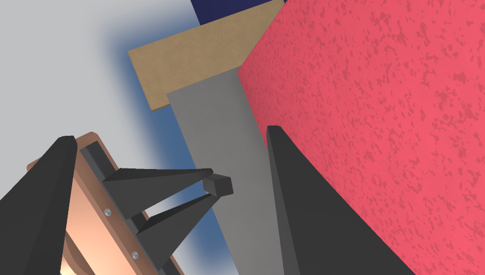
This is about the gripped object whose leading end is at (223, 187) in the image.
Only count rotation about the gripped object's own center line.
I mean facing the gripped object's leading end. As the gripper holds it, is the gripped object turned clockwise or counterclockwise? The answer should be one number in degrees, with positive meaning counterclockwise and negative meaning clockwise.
-20
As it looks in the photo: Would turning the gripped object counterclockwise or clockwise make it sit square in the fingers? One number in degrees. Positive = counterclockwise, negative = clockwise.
+20
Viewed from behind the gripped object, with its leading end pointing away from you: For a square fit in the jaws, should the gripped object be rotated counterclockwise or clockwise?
Clockwise
